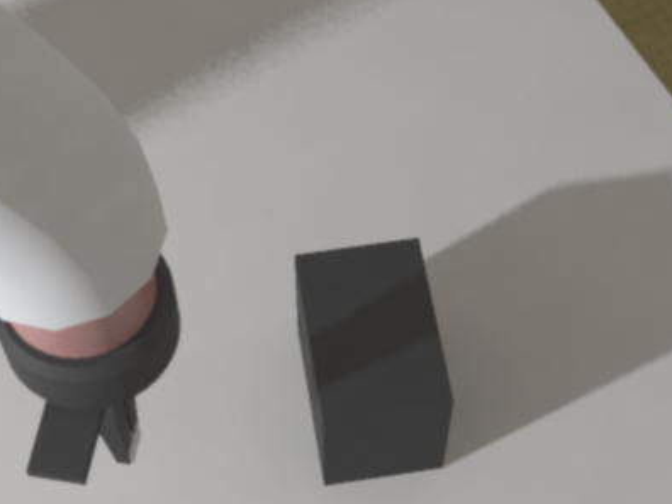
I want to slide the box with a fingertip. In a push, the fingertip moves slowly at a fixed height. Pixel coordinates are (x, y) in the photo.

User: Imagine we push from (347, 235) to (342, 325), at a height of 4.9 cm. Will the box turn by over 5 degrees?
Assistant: Yes
